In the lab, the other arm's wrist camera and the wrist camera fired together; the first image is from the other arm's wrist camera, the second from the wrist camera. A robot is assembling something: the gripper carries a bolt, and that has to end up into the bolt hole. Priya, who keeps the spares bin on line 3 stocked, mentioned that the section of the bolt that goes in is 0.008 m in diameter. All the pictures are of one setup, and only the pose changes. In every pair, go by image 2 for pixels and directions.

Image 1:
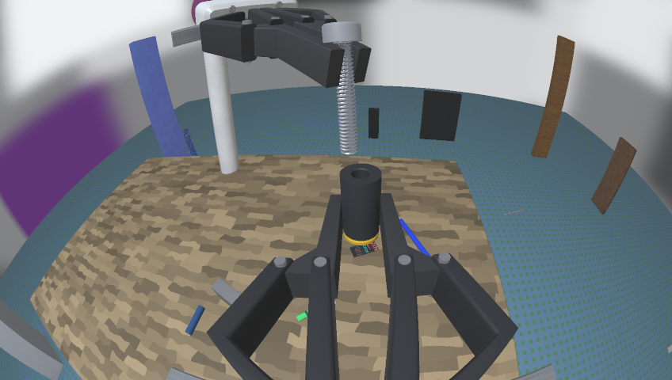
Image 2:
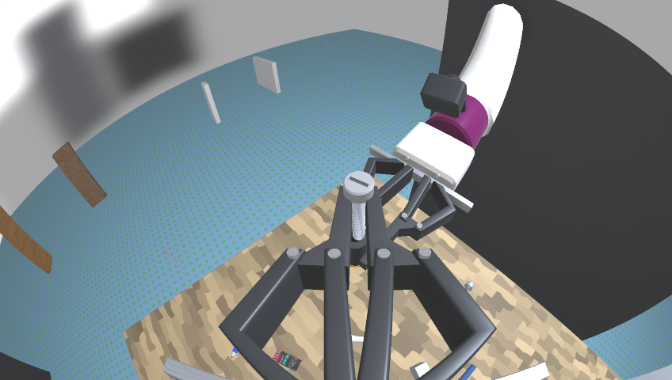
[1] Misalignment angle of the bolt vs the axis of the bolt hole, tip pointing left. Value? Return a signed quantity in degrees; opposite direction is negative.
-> -0.1
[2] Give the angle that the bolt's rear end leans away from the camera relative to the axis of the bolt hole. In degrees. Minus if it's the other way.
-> -0.3
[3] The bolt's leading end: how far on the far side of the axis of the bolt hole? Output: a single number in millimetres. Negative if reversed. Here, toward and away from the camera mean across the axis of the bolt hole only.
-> -5
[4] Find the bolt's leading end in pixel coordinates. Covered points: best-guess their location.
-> (358, 235)
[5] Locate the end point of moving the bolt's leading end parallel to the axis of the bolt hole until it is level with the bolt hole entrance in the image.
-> (358, 242)
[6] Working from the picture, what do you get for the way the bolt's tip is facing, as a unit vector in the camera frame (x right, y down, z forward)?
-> [0.08, 0.61, 0.79]
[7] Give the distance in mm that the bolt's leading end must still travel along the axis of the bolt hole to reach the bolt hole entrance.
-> 10 mm

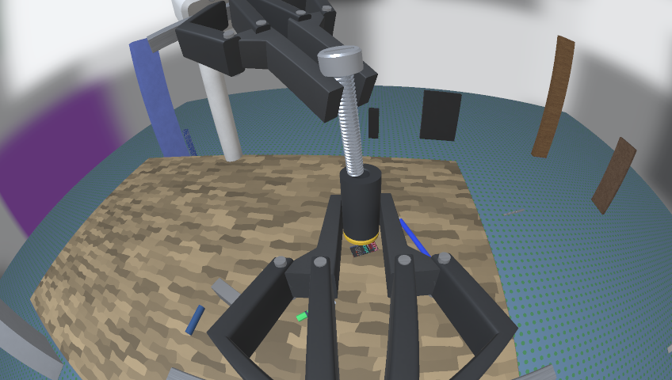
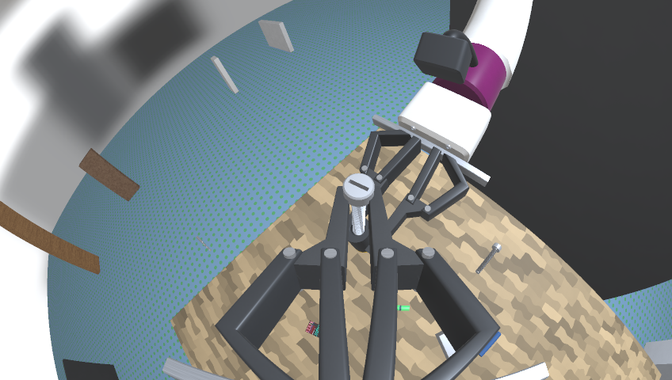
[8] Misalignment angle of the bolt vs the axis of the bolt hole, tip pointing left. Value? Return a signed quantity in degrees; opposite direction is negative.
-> 10.3
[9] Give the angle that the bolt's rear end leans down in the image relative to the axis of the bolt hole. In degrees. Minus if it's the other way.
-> -6.1
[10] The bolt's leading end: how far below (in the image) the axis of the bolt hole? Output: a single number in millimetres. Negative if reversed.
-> 2
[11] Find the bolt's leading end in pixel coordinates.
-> (358, 230)
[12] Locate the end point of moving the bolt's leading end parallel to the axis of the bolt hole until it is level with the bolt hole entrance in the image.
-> (358, 230)
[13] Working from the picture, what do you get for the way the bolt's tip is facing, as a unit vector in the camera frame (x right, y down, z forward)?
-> [0.08, 0.53, 0.85]
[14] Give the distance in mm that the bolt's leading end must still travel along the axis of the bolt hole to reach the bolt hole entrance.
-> 1 mm

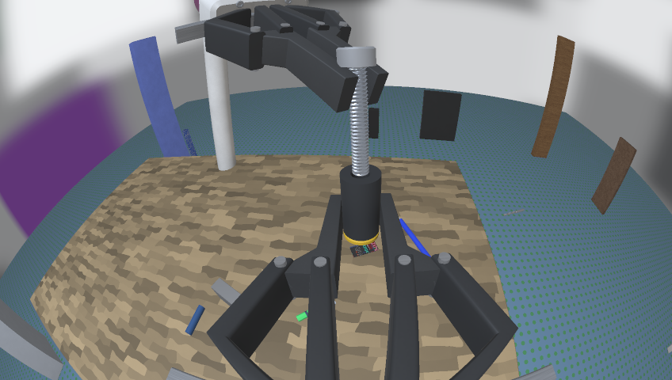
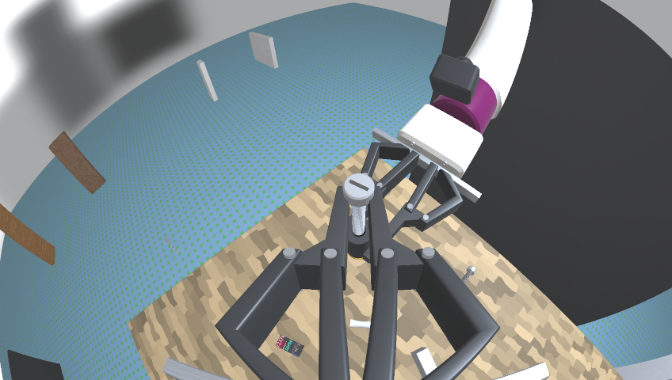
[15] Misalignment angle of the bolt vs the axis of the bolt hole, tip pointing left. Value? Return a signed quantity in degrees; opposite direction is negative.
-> 0.0
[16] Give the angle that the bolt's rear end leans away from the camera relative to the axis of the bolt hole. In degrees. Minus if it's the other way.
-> 0.0
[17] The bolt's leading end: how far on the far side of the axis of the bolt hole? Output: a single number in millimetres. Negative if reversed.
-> 0
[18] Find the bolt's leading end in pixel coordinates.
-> (358, 230)
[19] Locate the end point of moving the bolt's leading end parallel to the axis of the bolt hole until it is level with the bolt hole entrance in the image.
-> (358, 230)
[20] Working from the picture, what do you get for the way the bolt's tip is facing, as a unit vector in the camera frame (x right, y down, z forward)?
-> [0.08, 0.53, 0.85]
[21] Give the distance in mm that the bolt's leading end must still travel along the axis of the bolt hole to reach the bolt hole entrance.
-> 0 mm

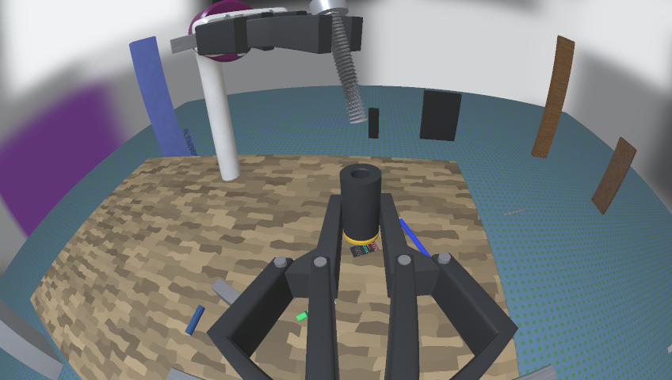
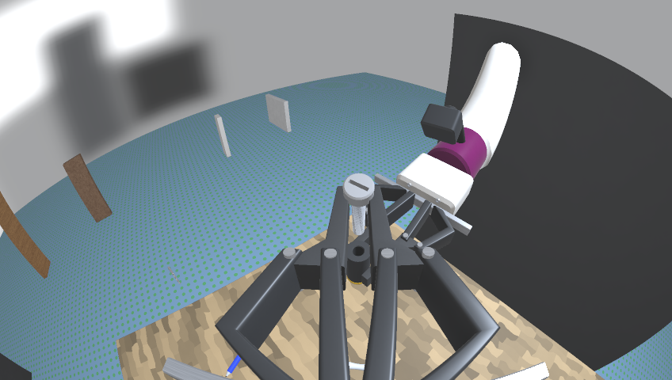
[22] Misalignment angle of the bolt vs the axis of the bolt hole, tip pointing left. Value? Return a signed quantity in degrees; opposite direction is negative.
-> 0.0
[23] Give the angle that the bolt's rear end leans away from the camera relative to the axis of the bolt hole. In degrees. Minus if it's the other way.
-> -16.6
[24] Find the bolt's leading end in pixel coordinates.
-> (358, 230)
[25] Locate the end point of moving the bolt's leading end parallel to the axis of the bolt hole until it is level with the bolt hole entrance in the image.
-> (358, 250)
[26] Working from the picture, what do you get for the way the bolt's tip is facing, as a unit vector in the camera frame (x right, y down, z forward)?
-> [0.08, 0.53, 0.85]
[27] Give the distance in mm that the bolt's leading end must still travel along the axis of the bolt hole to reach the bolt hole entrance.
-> 25 mm

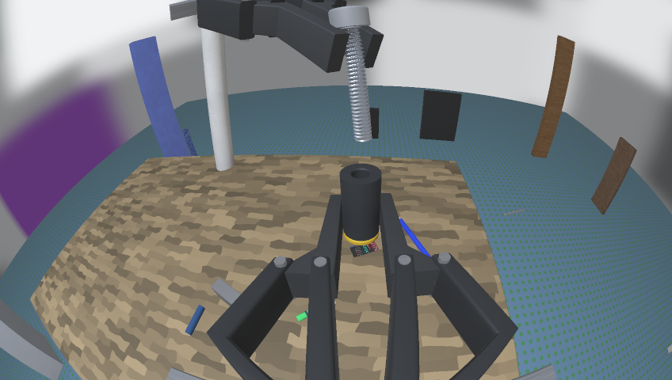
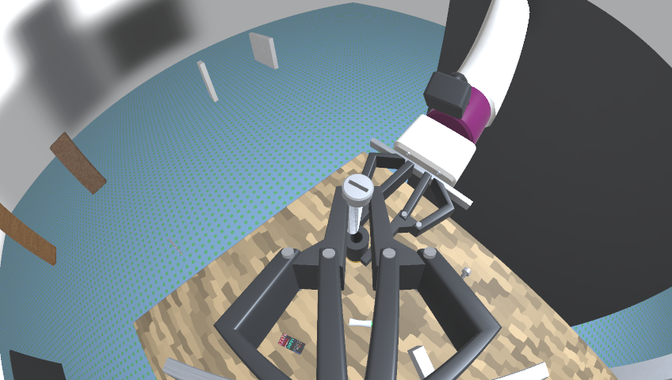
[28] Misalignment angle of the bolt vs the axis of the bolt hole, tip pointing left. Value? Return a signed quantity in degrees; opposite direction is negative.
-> 4.0
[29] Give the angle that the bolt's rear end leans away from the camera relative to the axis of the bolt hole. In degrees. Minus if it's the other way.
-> -1.2
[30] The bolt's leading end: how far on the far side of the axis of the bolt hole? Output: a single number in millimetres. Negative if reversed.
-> 0
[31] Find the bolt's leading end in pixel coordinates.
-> (352, 229)
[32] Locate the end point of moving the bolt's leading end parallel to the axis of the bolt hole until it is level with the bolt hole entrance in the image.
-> (352, 237)
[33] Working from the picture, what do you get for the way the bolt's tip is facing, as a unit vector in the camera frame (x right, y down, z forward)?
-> [0.01, 0.51, 0.86]
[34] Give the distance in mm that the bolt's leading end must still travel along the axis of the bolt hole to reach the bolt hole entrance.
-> 16 mm
